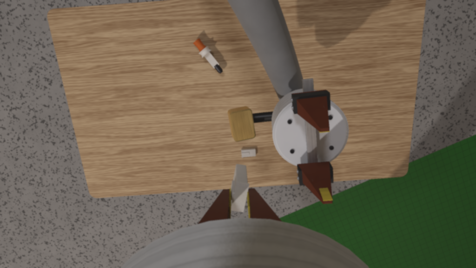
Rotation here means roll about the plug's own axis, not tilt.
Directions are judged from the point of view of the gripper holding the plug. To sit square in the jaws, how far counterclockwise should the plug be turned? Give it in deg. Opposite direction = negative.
11.8
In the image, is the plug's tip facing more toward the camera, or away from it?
away
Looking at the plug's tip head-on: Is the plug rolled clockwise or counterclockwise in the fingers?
counterclockwise
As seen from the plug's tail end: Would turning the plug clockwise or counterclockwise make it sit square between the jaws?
counterclockwise
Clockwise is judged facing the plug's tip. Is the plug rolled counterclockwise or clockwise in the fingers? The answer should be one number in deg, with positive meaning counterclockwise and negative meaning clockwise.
11.8
